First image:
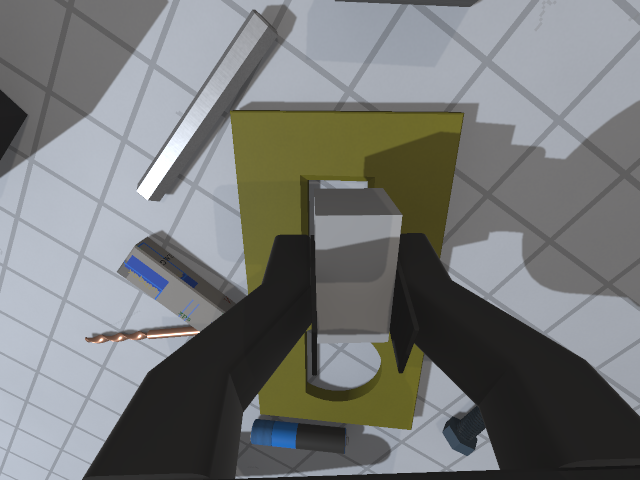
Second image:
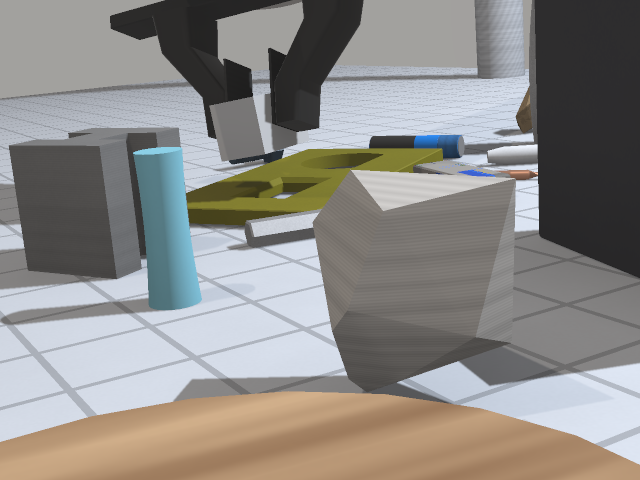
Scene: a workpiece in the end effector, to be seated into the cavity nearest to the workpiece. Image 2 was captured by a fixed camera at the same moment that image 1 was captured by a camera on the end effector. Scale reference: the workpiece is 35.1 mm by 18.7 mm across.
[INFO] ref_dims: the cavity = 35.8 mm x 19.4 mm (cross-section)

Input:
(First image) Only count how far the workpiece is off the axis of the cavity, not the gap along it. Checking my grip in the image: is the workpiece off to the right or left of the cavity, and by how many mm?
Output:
Right, 4 mm

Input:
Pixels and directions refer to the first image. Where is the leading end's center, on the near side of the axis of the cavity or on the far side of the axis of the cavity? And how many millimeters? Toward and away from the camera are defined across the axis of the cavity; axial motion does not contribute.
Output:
near side, 3 mm

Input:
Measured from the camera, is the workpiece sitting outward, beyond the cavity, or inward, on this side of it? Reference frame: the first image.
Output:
Inward

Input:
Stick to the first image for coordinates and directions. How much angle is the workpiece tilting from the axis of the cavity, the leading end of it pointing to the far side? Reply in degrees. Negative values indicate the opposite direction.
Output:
0.0

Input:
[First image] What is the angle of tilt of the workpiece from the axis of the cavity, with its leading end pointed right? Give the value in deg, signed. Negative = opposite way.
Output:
-8.5
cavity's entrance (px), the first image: (335, 234)
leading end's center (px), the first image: (346, 246)
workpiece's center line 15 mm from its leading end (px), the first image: (352, 272)
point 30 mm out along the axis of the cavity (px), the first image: (327, 280)
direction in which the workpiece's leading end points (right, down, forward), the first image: [-0.03, -0.42, 0.91]
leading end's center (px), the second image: (267, 150)
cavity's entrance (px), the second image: (282, 186)
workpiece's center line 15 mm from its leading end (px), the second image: (258, 111)
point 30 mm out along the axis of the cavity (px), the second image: (275, 107)
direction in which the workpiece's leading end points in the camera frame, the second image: [0.20, 0.97, 0.16]
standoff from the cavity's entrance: 14 mm
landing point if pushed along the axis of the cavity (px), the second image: (270, 188)
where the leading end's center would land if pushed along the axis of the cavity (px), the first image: (348, 228)

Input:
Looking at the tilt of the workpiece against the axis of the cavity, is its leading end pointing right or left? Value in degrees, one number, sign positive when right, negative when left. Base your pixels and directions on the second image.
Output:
6.9

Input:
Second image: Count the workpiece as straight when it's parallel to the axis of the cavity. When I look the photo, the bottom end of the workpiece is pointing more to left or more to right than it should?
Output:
right

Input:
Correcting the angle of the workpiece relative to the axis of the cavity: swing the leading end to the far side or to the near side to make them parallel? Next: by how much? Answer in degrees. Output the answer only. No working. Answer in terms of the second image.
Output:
far side, 5.0°
